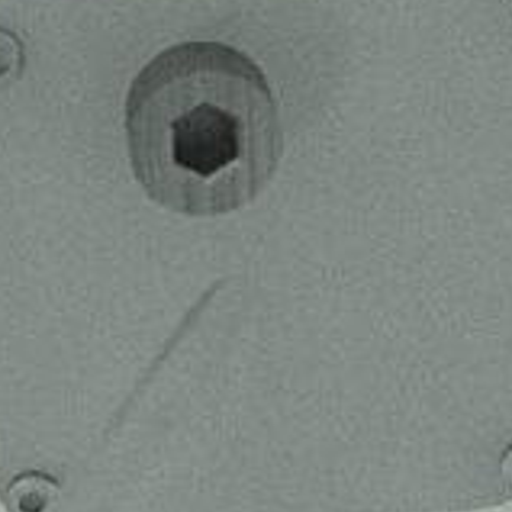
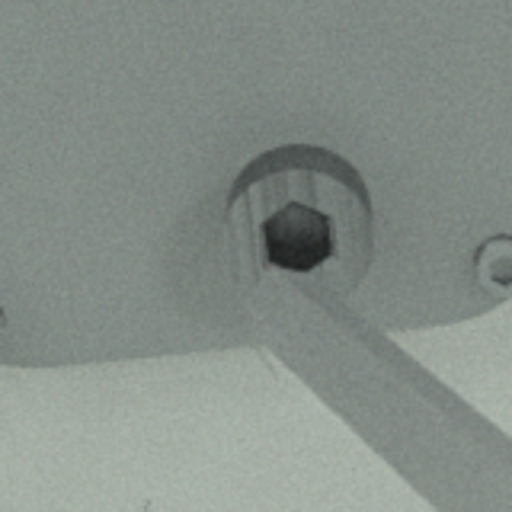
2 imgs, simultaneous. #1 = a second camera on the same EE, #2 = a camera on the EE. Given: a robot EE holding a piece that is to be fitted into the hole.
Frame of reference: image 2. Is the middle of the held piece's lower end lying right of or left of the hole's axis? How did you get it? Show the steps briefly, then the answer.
Leading end at [280, 303], hole at [298, 243]
Gap along the axis ≈ 25.7 mm
Pushed straight in, it lands at [286, 201]
Its miss has a component of 13.2 px left
Scale that way ≈ 11.4 px/mm
Offset = 13.2 / 11.4 = 1.2 mm
So: Left
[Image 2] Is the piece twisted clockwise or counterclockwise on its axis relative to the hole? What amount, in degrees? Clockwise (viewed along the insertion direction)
Counterclockwise, 8 degrees
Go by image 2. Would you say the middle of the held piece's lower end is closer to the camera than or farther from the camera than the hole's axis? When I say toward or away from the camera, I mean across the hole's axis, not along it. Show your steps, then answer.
Image 2: leading end at [280, 303], hole at [298, 243]
Image 1: leading end at [238, 307], hole at [205, 144]
Let g be the gap along the axis, d the offset away from image 2's camera, and s the offset to the right in image 2
s ≈ -1.2 mm
In image 2 it looks 4.5 mm out along the axis: 0.32 g + 0.95 d + 0.01 s = 4.5
In image 1 it looks 12.8 mm out along the axis: 0.36 g - 0.89 d - 0.28 s = 12.8
Solving: g = 25.3 mm, d = -3.8 mm
So: Closer
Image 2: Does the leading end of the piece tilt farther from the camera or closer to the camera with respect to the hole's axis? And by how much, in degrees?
Farther, 2 degrees
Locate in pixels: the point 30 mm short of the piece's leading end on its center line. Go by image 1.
[112, 491]
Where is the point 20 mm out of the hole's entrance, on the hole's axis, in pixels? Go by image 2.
[295, 324]
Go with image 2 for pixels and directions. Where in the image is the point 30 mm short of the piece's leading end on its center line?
[445, 449]
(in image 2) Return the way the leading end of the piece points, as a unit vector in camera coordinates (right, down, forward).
[-0.39, -0.19, 0.90]
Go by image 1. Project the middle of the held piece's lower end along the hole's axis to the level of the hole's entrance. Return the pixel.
[213, 185]
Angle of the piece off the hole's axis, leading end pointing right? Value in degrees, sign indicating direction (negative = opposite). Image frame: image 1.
+21
